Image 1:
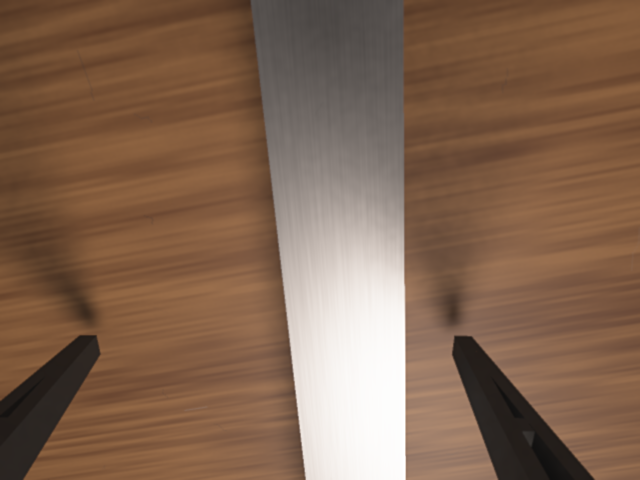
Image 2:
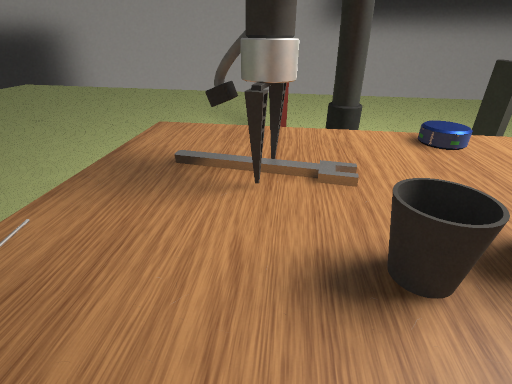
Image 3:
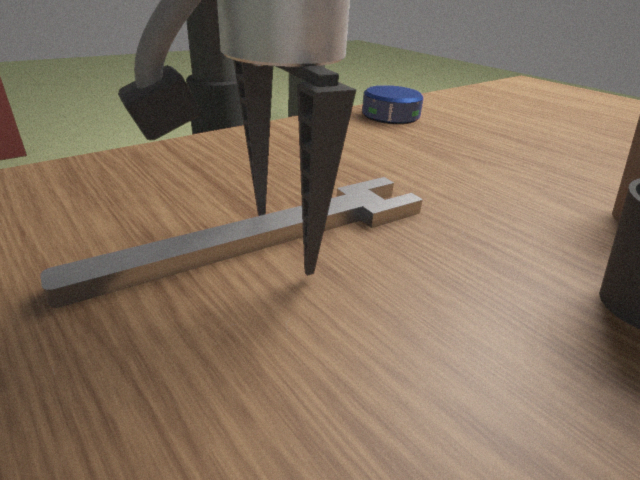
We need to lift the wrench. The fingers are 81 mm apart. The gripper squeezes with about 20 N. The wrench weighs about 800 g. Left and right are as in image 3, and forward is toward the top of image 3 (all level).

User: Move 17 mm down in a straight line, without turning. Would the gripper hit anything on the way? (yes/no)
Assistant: yes
